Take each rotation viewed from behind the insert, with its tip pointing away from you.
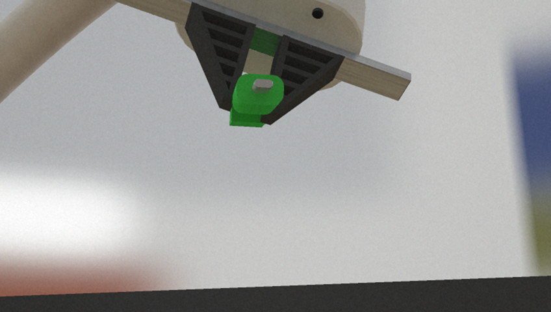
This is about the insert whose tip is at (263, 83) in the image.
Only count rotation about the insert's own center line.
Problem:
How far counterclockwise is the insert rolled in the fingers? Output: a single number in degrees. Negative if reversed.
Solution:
-15
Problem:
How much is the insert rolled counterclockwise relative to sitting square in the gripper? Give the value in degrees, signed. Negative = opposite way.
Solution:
-15
